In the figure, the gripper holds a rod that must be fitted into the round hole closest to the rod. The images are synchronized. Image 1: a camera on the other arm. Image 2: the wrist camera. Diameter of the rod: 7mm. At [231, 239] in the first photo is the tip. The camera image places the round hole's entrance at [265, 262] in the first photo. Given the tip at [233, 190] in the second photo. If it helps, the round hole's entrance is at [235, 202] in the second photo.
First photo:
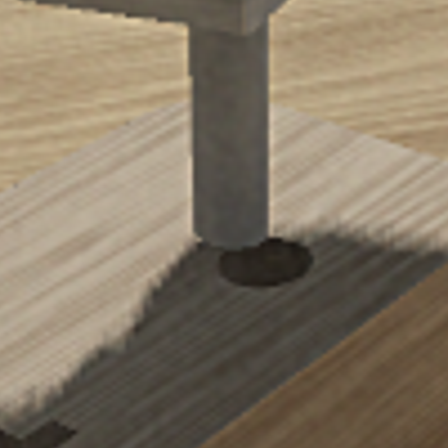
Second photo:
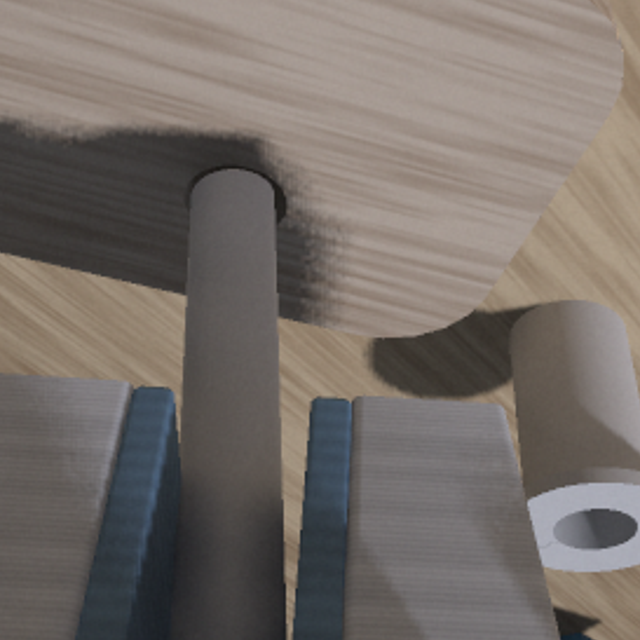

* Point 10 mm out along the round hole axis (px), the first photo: [254, 165]
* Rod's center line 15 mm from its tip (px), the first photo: [229, 83]
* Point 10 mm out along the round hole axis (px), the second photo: [220, 291]
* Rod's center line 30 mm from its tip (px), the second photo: [229, 542]
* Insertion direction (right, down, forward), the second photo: [0.01, -0.66, 0.75]
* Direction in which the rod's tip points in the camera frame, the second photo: [-0.10, -0.70, 0.71]
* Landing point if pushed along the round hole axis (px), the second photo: [235, 175]
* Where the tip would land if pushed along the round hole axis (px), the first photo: [233, 256]
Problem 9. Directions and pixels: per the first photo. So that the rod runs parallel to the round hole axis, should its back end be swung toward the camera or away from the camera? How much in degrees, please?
Toward, 4°
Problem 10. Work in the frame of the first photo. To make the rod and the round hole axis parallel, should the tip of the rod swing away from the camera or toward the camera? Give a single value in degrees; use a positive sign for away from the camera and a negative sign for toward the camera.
4
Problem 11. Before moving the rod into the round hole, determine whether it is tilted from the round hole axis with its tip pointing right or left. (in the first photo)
Left
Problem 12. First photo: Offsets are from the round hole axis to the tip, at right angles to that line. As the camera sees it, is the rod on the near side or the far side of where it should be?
the far side
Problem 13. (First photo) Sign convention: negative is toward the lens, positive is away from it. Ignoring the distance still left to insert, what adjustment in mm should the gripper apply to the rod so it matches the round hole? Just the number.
-2
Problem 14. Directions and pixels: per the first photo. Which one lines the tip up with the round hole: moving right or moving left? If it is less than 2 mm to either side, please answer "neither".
Right
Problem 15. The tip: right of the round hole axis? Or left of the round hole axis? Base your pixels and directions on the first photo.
Left
